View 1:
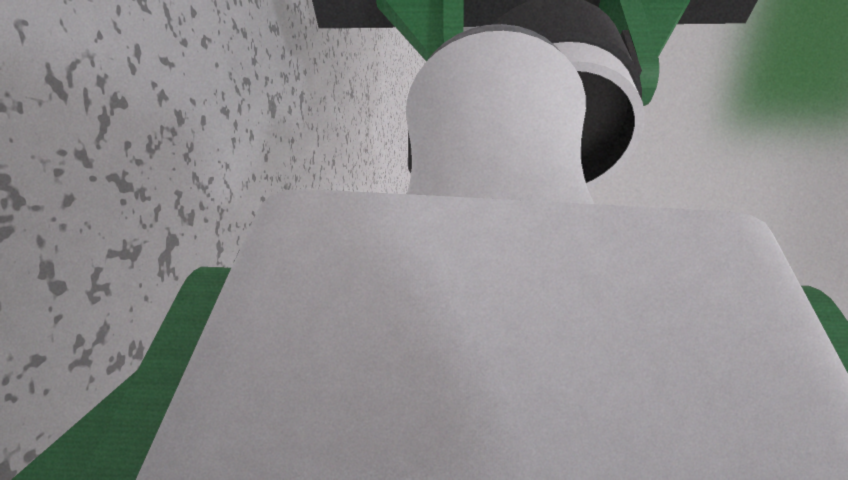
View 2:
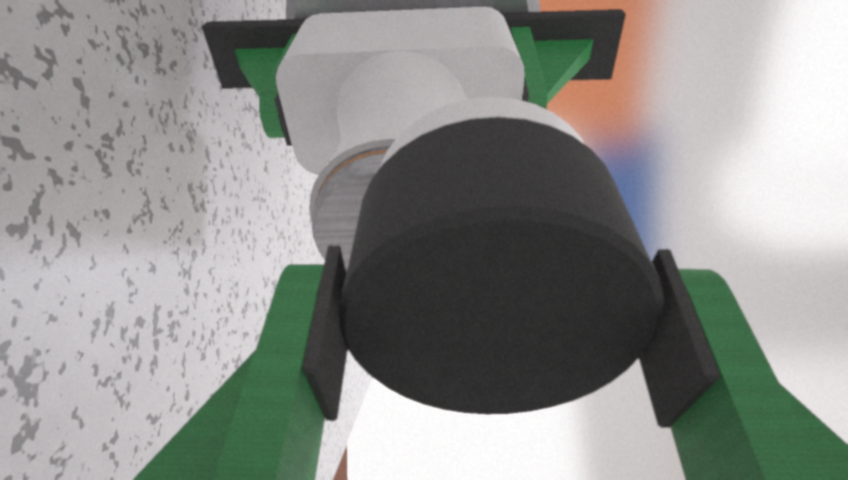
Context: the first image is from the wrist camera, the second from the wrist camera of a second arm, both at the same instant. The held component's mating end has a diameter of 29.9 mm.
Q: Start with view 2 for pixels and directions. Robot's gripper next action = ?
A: Tilt the held component's rear end 2° right, pivoting on its leading end. Move the held component 14.4 mm right and 10.9 mm toward the camera. Then slide it straight in.
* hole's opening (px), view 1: x=558, y=137
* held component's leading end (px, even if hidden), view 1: x=493, y=98
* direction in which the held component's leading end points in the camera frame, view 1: [0.08, -0.74, 0.66]
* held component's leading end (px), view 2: x=395, y=239
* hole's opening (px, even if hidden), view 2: x=483, y=199
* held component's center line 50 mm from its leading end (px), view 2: x=403, y=109
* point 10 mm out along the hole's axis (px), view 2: x=480, y=164
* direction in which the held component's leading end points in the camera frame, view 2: [0.01, 0.67, -0.75]
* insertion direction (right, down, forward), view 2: [-0.03, 0.67, -0.75]
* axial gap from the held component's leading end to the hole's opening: 2.4 mm
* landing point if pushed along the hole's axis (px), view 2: x=394, y=248
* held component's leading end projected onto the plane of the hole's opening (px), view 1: x=492, y=92
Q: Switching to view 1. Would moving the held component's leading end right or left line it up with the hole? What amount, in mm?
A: right, 11.4 mm
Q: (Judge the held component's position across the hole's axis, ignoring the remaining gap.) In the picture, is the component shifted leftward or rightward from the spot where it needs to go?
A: It's shifted leftward.
